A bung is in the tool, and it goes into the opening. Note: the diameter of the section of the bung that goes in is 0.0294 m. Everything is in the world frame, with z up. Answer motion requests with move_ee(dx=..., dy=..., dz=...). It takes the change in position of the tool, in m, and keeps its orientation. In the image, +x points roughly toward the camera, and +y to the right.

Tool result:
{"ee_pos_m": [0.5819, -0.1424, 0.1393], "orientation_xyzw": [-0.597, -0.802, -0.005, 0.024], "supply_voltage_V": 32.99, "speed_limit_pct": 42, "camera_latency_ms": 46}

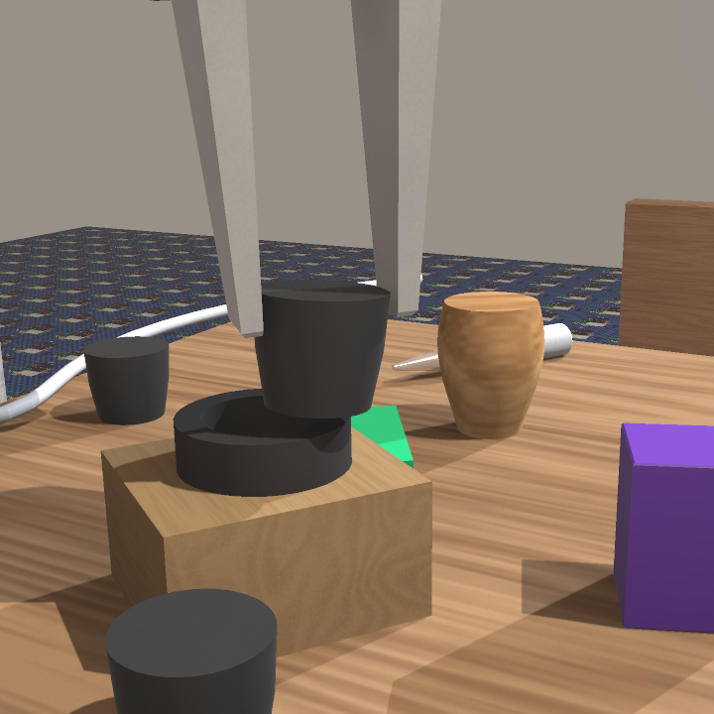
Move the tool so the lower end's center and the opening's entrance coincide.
move_ee(dx=-0.0065, dy=-0.0133, dz=-0.0044)
